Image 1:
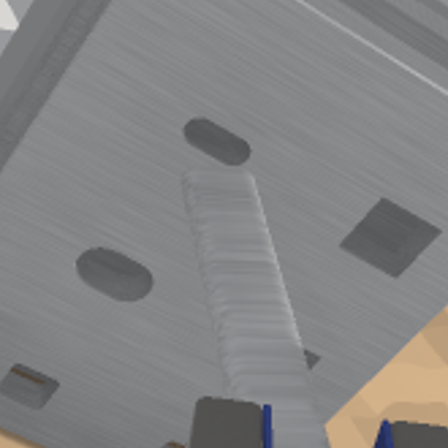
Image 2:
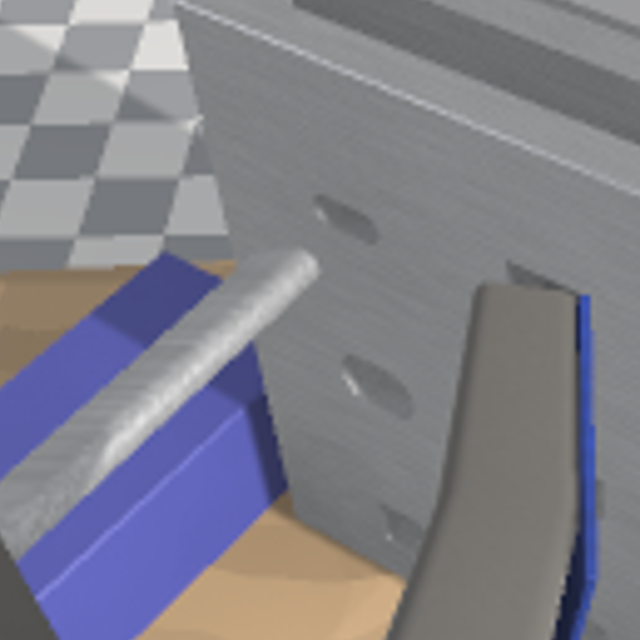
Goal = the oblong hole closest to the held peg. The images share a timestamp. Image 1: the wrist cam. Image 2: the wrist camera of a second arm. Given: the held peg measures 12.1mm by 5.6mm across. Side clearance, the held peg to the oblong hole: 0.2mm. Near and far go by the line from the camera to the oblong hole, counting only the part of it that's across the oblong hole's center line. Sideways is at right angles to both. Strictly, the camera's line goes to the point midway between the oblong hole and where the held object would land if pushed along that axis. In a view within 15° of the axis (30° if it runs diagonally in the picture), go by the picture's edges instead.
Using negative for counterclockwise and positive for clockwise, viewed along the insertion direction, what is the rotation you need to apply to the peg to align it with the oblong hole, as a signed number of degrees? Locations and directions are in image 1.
+23°

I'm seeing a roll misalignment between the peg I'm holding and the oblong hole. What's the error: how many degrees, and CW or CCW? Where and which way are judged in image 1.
23° CCW

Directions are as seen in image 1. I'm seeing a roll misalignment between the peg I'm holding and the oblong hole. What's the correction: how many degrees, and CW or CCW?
23° CW

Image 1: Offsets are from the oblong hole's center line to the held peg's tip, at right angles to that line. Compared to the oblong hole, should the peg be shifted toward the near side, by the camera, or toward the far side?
Toward the far side, 1.0 mm.

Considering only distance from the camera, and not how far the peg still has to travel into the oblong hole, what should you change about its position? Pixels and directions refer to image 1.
Move it farther from the camera

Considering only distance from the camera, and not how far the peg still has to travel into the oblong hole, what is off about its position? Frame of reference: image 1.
It is too close to the camera

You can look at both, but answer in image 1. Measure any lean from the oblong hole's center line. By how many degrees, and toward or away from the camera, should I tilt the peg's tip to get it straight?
3 degrees, toward the camera.

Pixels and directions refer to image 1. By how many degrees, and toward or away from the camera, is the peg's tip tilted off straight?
3 degrees, away from the camera.

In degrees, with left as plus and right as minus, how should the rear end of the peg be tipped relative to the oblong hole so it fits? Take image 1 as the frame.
+10°

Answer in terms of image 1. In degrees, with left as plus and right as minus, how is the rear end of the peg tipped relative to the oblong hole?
-10°

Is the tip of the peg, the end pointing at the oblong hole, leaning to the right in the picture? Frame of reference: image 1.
No
